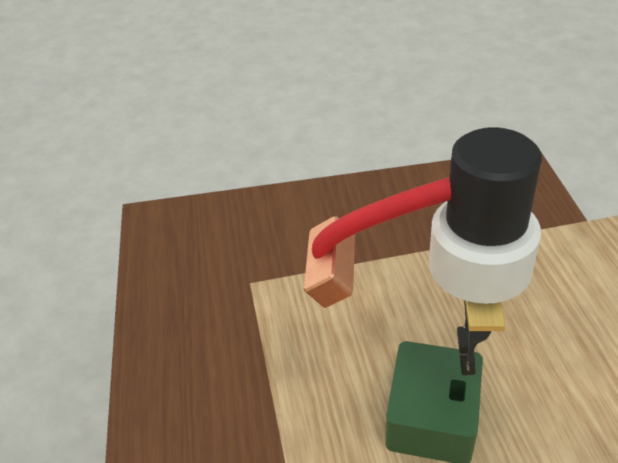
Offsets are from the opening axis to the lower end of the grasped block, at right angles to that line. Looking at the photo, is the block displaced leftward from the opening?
No
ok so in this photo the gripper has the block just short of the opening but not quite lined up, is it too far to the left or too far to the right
too far to the right
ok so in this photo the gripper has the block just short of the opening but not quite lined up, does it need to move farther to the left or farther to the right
farther to the left
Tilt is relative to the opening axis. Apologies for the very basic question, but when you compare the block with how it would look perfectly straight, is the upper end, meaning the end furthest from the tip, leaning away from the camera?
No
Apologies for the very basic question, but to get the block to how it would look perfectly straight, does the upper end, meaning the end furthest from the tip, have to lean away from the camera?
Yes
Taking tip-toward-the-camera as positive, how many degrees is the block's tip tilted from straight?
-7 degrees
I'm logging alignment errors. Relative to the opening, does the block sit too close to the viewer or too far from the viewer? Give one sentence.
It sits too far from the viewer.
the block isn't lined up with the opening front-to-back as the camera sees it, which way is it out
back, away from the camera
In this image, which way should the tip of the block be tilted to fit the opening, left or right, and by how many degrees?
Left, 8 degrees
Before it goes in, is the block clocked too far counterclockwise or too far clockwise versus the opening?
counterclockwise
